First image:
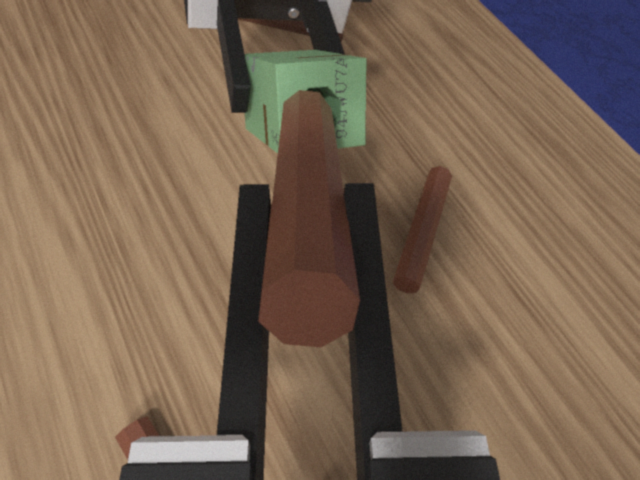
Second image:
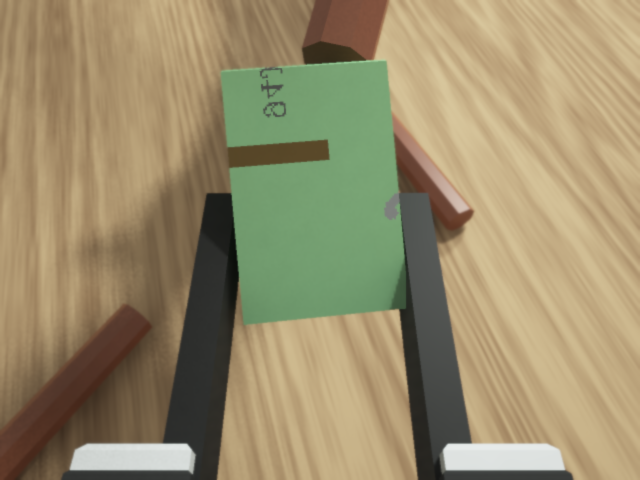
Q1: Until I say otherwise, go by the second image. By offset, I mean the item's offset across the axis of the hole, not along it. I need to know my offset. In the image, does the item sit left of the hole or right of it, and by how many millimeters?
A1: Right of it, 6.1 mm
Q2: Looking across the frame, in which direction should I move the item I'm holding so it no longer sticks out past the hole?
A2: To the left.
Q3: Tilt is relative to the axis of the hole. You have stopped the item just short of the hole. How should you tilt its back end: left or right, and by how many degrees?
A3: Left, 19.4°
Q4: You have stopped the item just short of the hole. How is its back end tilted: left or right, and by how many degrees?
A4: Right, 19.4°
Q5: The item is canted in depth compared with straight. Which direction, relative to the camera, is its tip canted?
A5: Toward the camera
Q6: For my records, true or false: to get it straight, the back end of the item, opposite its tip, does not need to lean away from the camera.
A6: True
